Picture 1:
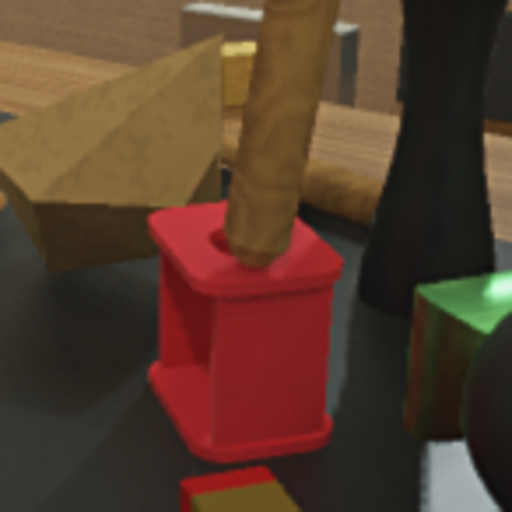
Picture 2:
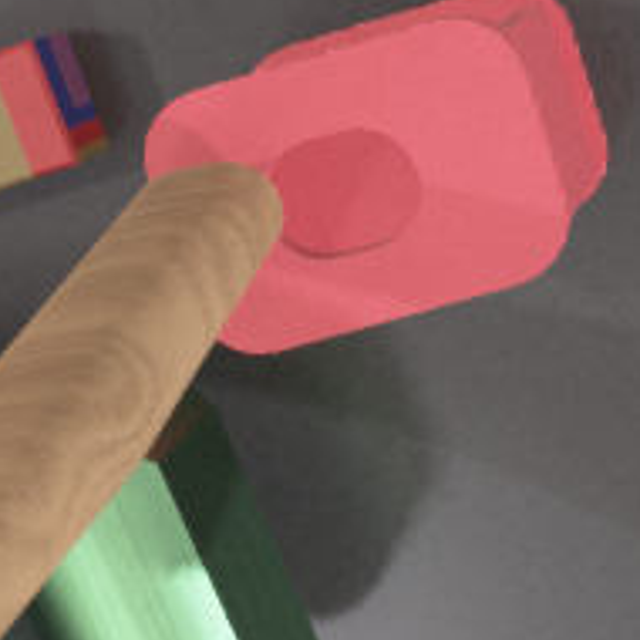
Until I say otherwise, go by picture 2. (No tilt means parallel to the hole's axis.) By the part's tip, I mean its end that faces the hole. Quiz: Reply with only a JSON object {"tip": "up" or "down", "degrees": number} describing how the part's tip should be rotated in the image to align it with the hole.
{"tip": "down", "degrees": 9.0}

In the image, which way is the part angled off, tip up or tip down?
Tip up

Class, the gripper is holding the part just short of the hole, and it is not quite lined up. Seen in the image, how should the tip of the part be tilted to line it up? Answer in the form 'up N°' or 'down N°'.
down 9.0°

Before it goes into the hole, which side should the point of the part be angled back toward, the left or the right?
It should be angled back toward the right.

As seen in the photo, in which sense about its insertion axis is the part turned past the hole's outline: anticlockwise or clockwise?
clockwise

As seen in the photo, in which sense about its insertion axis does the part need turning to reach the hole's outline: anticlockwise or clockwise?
anticlockwise

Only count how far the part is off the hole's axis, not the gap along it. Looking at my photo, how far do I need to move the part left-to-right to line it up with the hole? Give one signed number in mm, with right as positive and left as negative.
+12.7 mm

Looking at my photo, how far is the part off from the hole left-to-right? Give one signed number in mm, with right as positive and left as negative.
-12.7 mm
